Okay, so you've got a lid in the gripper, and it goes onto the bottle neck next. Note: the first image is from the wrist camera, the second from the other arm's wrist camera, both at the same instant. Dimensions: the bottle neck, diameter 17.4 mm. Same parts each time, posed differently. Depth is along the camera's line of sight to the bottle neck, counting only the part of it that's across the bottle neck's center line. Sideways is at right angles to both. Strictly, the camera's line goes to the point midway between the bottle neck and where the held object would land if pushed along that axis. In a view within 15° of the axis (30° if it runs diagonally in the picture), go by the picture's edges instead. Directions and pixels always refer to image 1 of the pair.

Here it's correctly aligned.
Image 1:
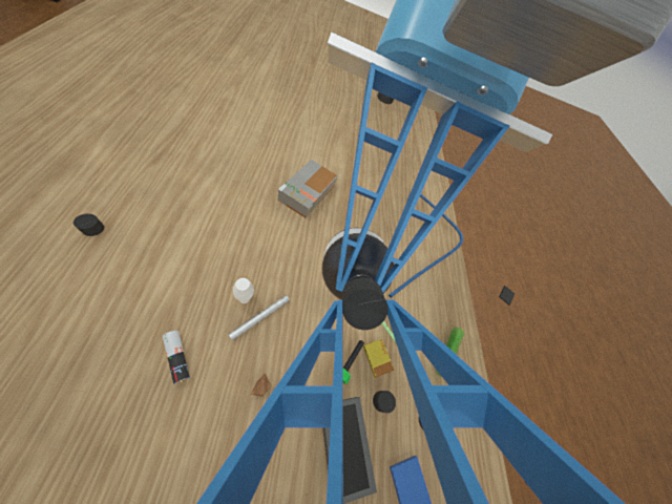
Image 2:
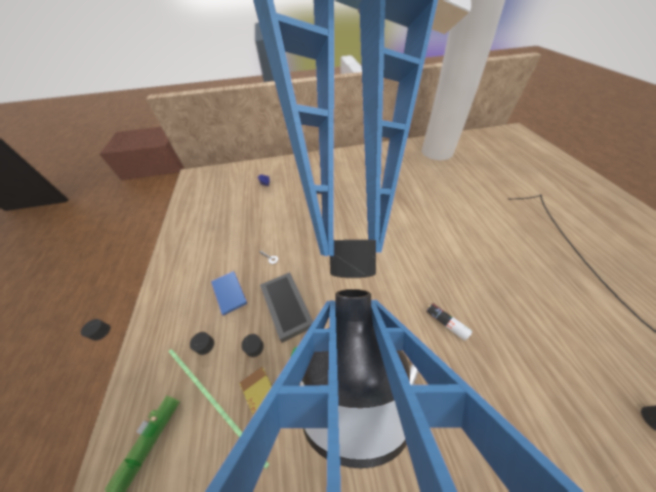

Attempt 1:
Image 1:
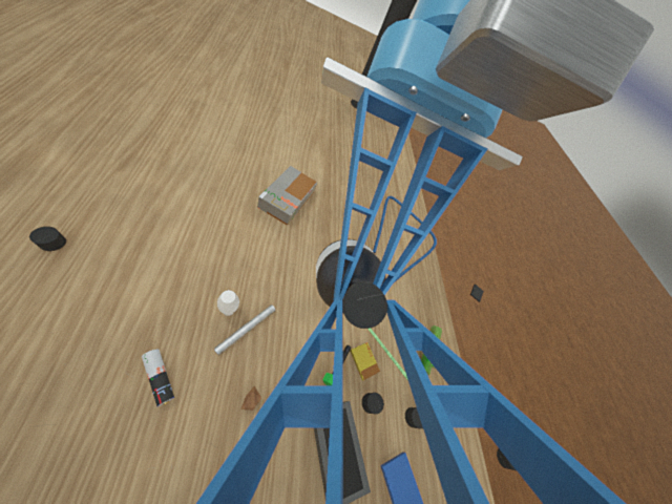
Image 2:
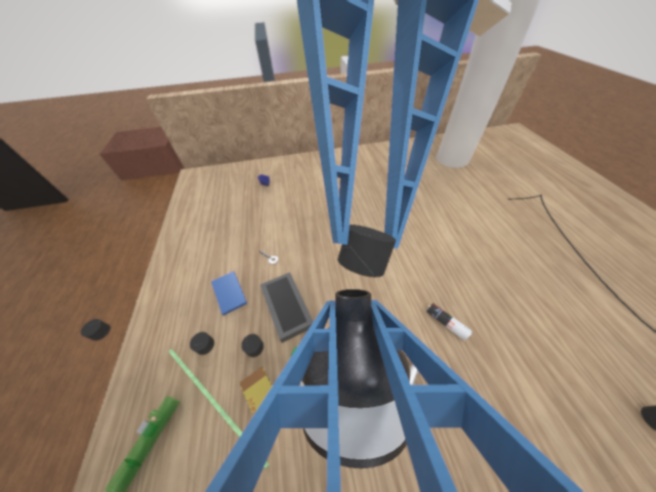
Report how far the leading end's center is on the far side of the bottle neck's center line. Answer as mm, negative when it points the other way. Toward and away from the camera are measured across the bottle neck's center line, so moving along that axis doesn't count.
-6.6
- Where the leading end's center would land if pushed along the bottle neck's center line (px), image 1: (359, 291)

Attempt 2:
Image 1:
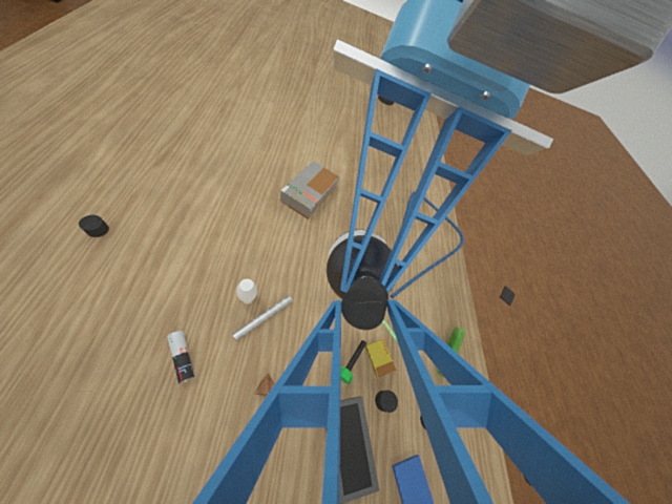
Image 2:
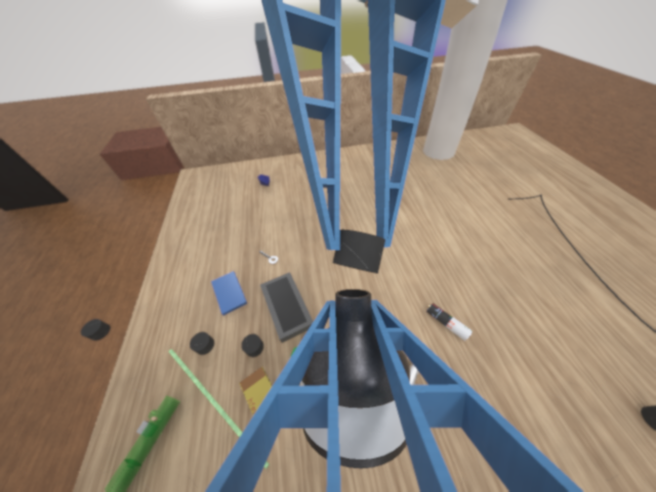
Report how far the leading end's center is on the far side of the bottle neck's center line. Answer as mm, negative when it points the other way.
-2.0
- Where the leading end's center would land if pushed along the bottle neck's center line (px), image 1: (366, 287)

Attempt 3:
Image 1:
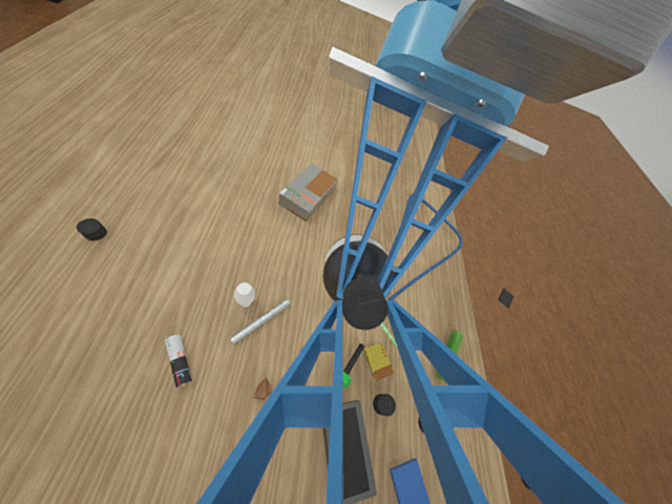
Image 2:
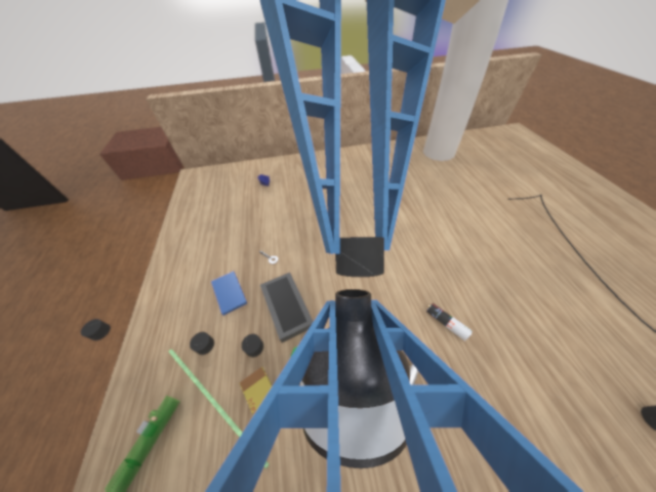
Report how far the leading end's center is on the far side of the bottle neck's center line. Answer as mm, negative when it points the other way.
-5.8
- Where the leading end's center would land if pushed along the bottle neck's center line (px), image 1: (361, 288)

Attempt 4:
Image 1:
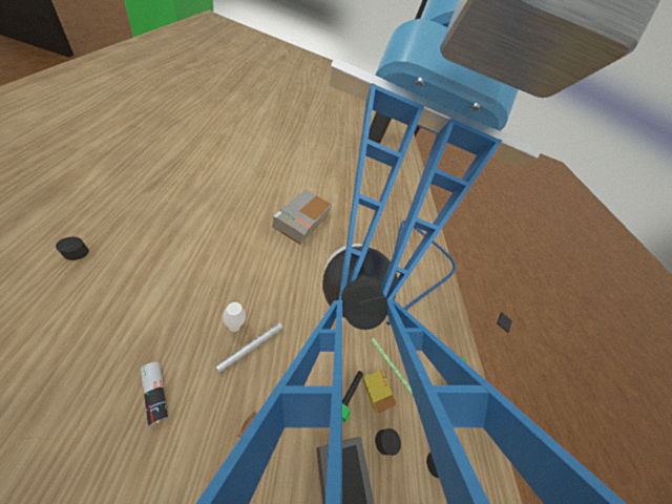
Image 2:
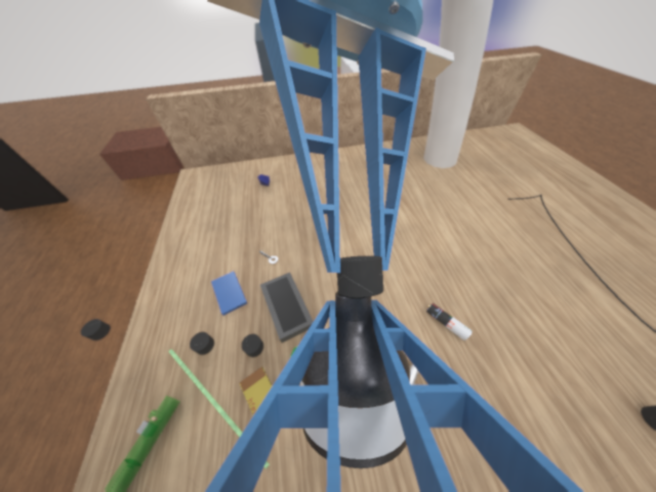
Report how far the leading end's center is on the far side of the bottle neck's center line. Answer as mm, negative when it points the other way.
-2.3
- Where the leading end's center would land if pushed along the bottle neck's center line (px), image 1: (360, 297)
